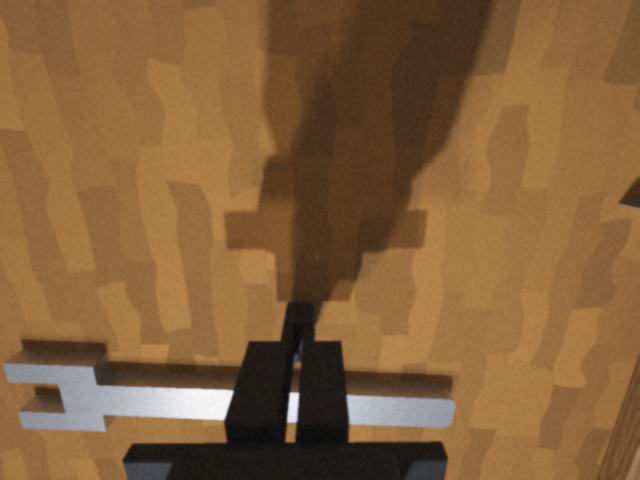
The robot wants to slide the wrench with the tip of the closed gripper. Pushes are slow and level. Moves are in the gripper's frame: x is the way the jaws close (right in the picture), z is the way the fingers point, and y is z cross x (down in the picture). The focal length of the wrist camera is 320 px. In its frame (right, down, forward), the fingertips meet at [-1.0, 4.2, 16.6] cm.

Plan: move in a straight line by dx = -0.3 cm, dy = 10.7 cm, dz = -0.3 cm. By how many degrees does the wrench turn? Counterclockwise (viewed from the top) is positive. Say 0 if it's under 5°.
-34
